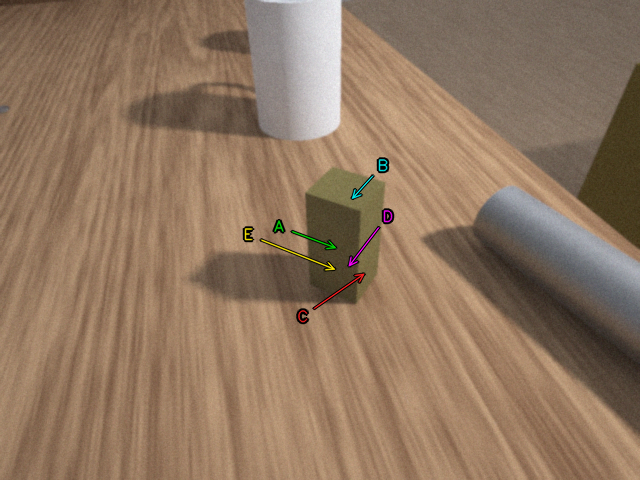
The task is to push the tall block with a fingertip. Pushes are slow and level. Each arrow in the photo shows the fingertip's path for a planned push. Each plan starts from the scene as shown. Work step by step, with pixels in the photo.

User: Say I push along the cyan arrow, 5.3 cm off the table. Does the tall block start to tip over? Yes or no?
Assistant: Center of mass: (344, 237)
Path: (372, 175) to (352, 198)
The push is 5.3 cm up, and the edge of the base is 1.3 cm past the center of mass.
Tipping takes table friction over about 0.2, and most tables have more.
Answer: Yes

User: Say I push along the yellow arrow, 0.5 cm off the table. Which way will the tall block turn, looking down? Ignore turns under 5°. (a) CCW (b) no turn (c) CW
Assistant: Center of mass: (344, 237)
Path: (261, 239) to (334, 269)
The line of the push goes through the center of mass.
That leaves almost no lever to turn it.
Answer: b
